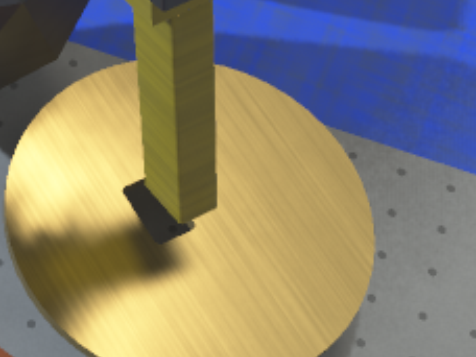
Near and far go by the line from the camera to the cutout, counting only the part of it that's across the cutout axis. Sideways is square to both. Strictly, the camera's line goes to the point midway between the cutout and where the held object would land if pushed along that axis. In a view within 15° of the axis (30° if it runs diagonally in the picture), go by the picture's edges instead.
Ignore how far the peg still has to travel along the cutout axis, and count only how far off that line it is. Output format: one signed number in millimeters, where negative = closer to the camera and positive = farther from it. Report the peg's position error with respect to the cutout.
-2.2

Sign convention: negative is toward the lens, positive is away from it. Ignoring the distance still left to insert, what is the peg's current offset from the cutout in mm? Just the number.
-2.2

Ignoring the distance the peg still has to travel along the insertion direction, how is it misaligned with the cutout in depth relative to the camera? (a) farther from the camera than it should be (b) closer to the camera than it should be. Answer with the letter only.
b

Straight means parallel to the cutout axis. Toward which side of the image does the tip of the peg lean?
Right

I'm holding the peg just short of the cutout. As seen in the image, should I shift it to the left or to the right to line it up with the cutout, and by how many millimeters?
To the left, 2.5 mm

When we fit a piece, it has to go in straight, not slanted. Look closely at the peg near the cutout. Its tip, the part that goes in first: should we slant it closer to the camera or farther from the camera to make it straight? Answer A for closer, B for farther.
B
